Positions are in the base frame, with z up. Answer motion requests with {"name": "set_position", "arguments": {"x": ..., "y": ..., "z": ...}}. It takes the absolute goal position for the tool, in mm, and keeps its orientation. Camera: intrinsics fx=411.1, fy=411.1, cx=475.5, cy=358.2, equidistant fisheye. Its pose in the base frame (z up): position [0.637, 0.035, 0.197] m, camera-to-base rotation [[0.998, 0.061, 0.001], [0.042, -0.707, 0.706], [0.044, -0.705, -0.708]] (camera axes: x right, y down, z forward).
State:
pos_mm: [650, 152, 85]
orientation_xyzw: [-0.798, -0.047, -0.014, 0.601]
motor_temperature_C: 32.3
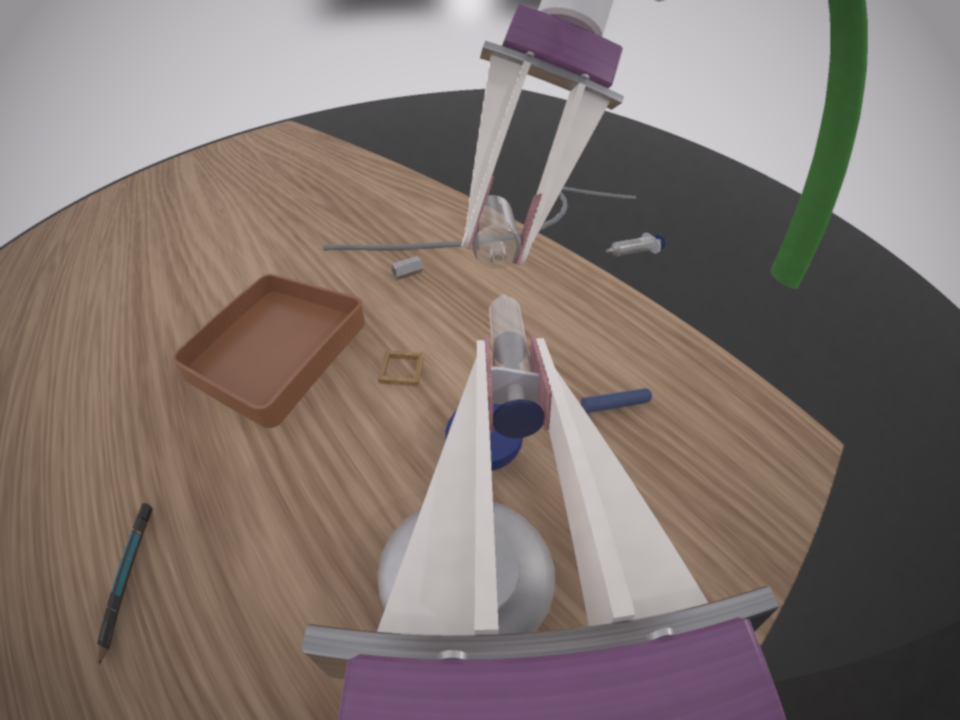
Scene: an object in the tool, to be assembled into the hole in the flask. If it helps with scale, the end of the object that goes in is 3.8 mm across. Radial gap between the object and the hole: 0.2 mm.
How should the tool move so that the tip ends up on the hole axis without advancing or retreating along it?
{"name": "set_position", "arguments": {"x": 649, "y": 153, "z": 95}}

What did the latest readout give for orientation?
[-0.798, -0.047, -0.014, 0.601]
